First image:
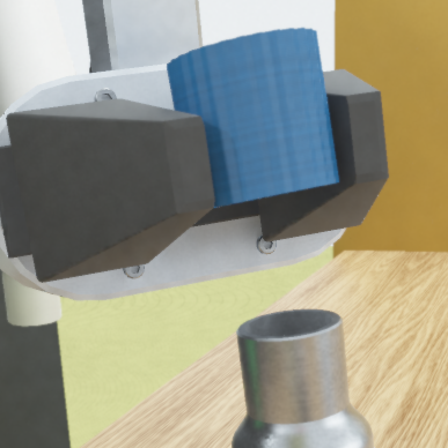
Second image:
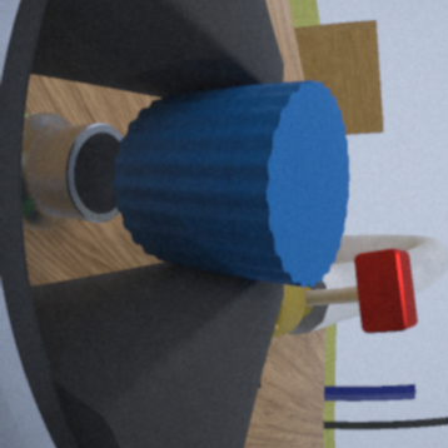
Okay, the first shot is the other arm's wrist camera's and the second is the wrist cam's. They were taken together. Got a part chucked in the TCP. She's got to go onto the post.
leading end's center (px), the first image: (265, 197)
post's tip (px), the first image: (288, 323)
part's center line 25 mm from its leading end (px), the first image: (242, 61)
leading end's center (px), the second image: (177, 178)
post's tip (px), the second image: (103, 173)
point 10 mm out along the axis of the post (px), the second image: (133, 174)
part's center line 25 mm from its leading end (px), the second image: (306, 183)
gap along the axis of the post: 24 mm
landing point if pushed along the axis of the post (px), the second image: (91, 175)
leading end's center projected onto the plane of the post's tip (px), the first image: (279, 320)
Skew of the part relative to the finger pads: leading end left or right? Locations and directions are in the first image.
right
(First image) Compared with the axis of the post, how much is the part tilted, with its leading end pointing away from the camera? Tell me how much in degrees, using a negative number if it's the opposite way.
-8
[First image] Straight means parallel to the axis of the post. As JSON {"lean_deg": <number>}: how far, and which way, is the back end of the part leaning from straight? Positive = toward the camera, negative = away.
{"lean_deg": -8}
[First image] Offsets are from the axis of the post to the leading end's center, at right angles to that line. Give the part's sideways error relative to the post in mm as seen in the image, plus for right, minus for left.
-2 mm
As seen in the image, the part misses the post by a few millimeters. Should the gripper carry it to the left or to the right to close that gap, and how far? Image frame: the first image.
To the right, 2 mm
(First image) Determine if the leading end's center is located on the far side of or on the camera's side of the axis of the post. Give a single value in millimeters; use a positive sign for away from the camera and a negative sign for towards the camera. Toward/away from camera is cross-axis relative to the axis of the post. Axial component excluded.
+3
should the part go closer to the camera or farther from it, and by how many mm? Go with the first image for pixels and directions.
closer to the camera, 3 mm
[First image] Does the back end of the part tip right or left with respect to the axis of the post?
left
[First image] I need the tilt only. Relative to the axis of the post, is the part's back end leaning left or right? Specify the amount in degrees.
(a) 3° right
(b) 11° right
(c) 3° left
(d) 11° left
c
